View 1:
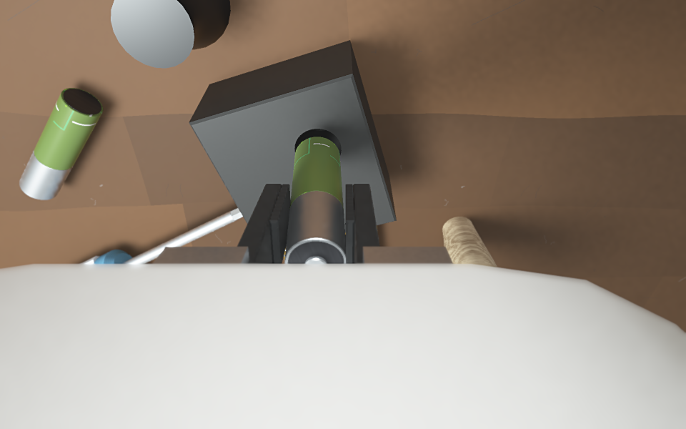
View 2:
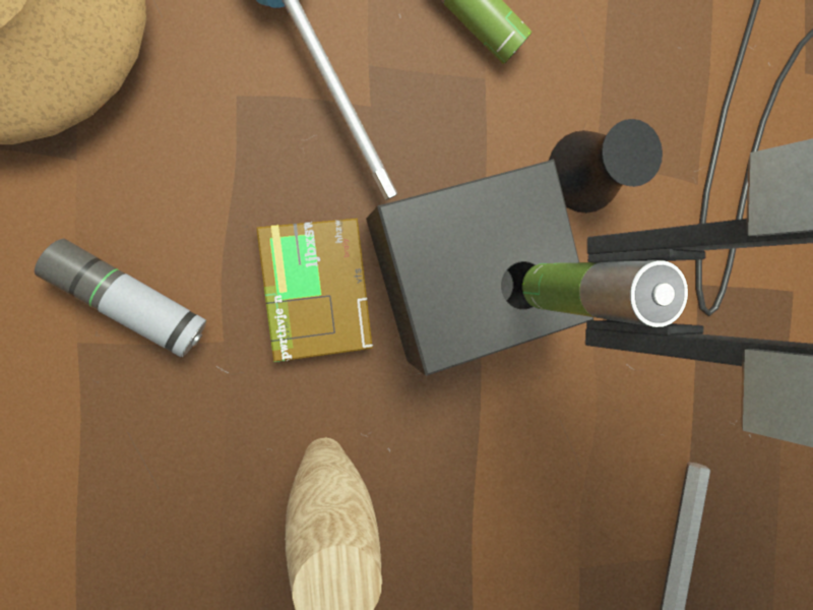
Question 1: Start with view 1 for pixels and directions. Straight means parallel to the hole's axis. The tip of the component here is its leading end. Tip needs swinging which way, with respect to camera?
Toward the camera.
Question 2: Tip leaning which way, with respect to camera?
Away from the camera.
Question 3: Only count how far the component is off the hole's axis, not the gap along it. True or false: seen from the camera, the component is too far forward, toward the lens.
True
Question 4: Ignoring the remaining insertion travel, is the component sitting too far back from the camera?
No.
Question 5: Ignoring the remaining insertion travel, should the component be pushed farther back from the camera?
Yes.
